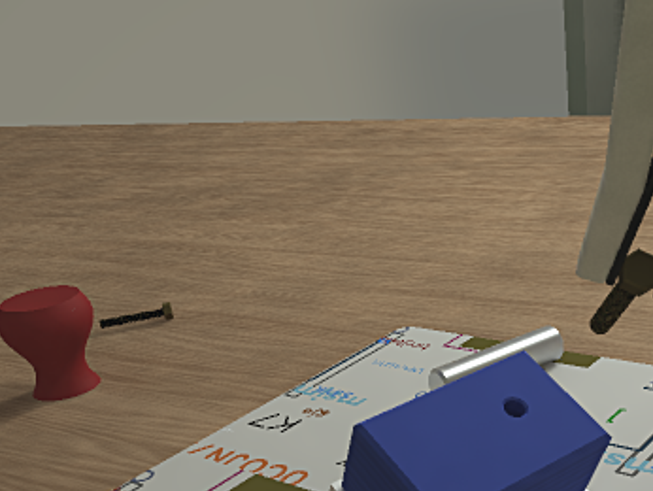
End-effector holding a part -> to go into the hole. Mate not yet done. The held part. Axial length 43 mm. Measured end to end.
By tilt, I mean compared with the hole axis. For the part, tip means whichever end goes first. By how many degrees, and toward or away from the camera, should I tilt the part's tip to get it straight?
30 degrees, toward the camera.

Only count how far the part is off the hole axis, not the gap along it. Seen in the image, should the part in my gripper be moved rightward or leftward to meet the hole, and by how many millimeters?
Leftward, 14 mm
